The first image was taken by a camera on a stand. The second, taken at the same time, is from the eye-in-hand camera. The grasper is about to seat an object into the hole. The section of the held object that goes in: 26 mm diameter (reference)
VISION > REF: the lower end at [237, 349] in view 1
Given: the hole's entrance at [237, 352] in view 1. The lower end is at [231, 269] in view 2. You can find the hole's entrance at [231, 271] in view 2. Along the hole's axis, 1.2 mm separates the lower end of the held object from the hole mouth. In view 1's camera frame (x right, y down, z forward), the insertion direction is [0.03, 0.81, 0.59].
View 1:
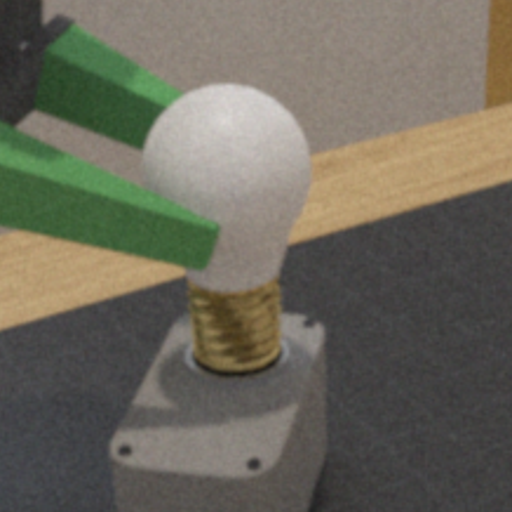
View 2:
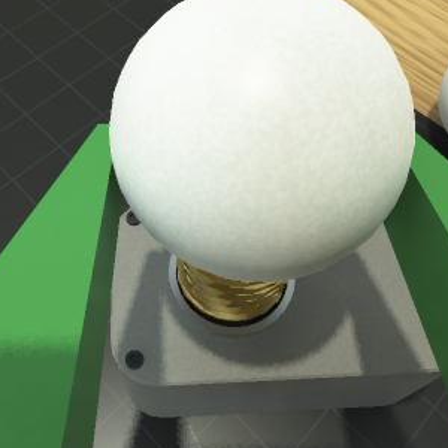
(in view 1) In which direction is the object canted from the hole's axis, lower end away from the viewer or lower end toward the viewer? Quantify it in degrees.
0°
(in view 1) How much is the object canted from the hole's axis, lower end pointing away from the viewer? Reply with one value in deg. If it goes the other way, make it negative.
0
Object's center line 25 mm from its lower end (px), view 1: [232, 271]
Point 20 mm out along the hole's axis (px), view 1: [233, 291]
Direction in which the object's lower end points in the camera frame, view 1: [0.02, 0.81, 0.58]
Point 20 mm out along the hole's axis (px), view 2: [239, 234]
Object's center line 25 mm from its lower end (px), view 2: [240, 220]
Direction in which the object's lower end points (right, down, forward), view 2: [0.00, 0.55, 0.84]
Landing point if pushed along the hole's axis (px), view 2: [231, 270]
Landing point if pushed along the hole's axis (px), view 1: [237, 352]
